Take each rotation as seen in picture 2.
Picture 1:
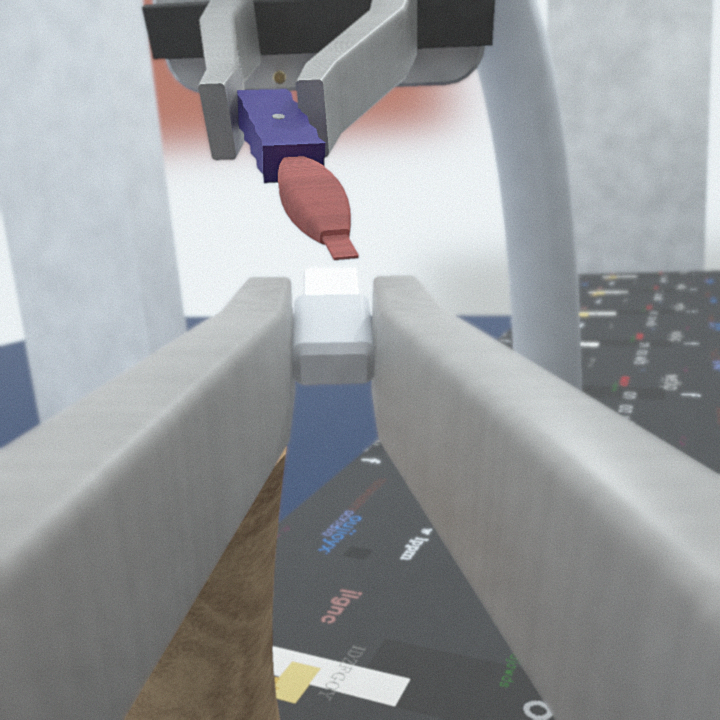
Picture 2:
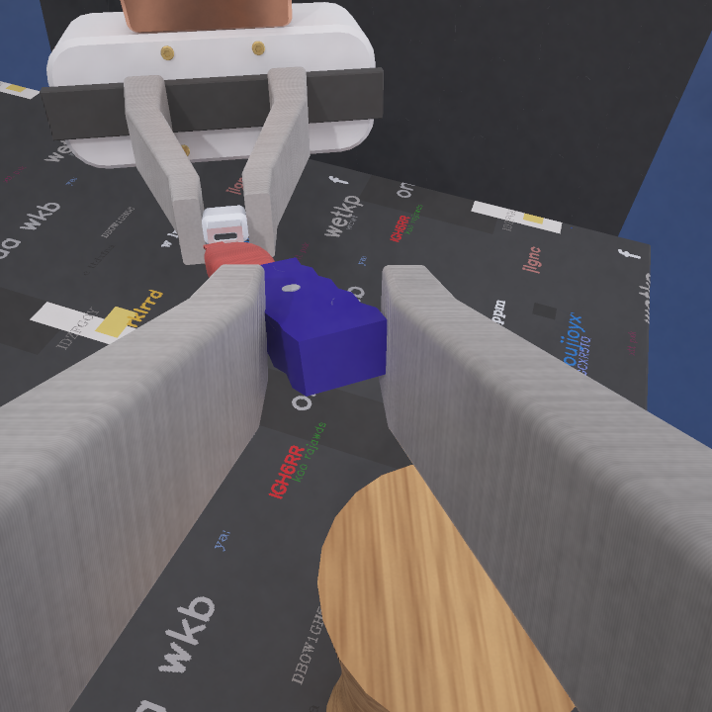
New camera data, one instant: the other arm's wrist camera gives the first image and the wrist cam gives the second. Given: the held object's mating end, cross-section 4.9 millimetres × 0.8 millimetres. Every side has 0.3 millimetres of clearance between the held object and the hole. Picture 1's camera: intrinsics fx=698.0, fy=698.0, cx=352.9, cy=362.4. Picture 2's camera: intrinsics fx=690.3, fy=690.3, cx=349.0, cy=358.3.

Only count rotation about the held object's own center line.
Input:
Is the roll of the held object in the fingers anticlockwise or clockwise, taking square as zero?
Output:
anticlockwise
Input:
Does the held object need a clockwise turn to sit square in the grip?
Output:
yes
